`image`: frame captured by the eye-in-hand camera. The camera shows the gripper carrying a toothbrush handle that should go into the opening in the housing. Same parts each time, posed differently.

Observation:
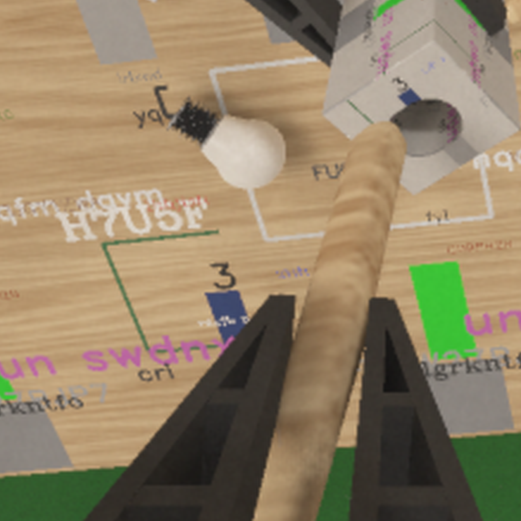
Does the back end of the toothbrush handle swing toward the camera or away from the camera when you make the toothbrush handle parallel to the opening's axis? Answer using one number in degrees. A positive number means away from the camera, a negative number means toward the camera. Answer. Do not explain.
-5
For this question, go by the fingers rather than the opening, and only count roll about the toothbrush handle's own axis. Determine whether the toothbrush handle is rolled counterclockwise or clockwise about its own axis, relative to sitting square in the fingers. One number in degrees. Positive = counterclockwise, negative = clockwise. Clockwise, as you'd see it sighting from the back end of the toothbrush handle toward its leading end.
+31
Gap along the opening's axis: 4.7 mm

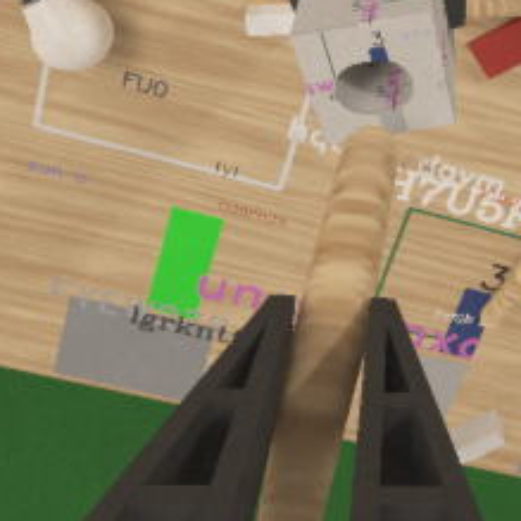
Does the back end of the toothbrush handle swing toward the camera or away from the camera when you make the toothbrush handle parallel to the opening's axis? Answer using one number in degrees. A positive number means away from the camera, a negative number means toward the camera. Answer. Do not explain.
-4
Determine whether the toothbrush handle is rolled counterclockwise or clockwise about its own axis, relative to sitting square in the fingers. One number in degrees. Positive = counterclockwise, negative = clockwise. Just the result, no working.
-2
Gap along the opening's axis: 11.0 mm

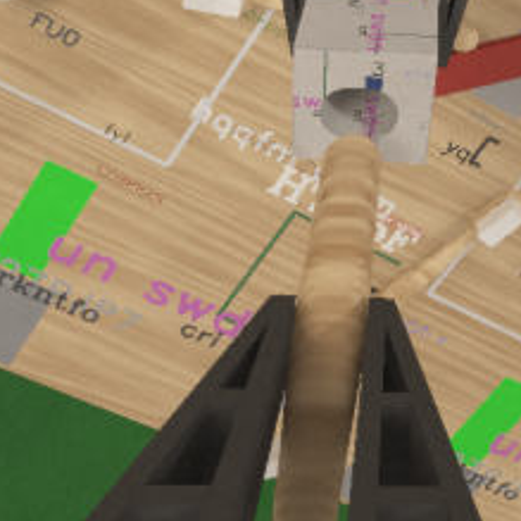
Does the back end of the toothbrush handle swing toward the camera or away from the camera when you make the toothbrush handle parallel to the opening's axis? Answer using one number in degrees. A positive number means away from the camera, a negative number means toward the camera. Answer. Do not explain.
0
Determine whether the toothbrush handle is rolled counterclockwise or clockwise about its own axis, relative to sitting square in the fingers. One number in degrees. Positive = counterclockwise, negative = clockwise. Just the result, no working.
0
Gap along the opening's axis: 9.4 mm
